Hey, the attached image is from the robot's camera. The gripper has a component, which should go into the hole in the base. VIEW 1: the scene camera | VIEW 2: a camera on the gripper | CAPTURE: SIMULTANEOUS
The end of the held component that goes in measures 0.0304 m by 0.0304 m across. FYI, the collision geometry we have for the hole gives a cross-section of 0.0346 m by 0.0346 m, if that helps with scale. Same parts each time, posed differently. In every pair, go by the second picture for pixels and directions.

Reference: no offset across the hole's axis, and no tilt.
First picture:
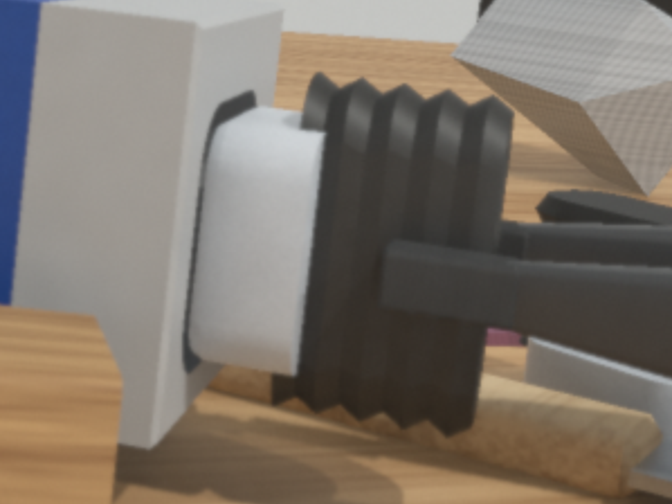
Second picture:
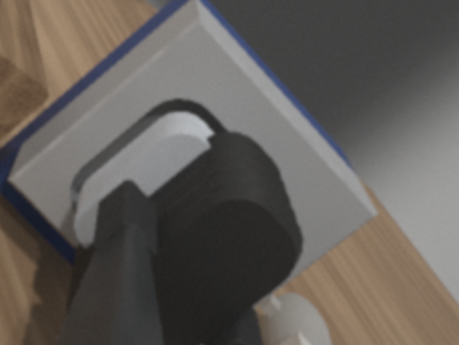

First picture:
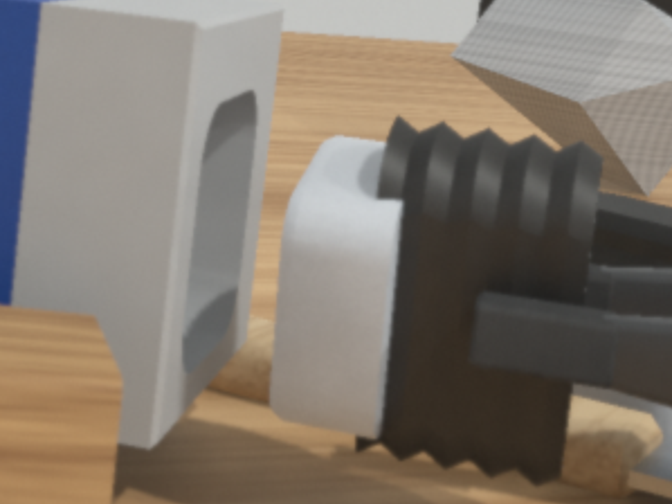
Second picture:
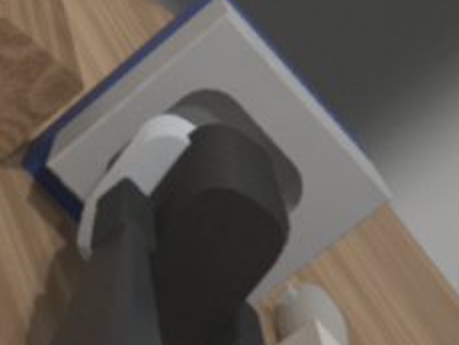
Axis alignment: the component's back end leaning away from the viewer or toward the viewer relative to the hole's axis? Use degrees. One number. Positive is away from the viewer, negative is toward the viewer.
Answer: -1
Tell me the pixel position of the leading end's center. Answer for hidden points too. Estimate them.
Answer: (178, 202)
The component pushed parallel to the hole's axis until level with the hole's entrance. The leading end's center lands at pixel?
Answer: (177, 178)
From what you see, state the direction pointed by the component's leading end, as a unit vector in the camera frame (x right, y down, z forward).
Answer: [0.06, -0.19, 0.98]

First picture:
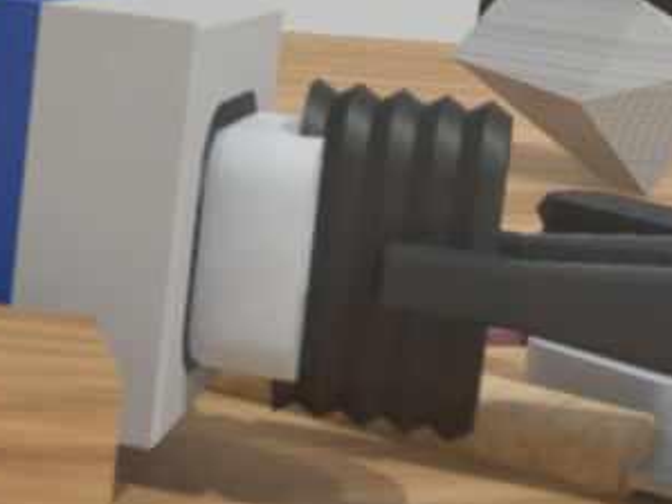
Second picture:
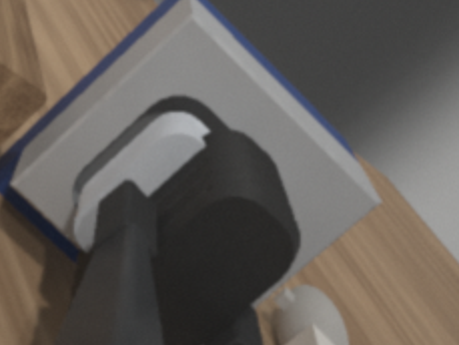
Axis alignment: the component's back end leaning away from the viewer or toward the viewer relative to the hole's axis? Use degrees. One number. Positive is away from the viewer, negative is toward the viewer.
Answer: 0
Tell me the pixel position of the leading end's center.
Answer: (175, 199)
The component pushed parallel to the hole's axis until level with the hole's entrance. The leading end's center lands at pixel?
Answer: (175, 199)
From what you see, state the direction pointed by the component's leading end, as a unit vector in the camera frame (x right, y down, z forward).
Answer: [0.04, -0.21, 0.98]

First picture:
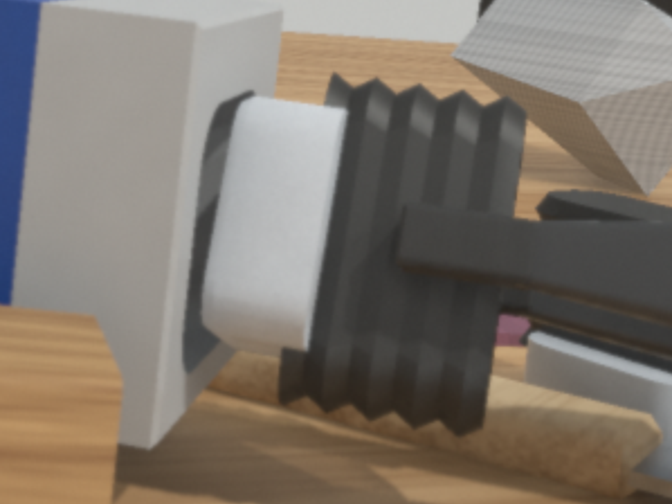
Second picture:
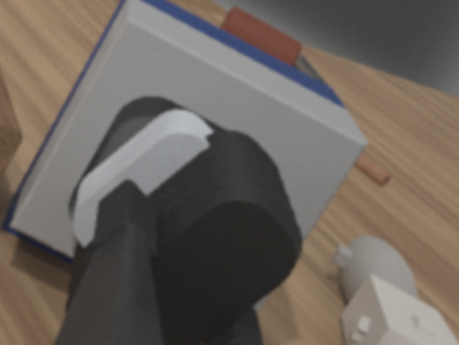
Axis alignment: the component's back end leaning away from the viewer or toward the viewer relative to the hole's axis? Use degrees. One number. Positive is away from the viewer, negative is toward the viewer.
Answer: 1
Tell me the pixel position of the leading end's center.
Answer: (173, 196)
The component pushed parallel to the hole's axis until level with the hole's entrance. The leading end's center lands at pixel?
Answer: (173, 193)
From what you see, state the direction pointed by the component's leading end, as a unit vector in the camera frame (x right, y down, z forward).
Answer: [0.03, -0.23, 0.97]
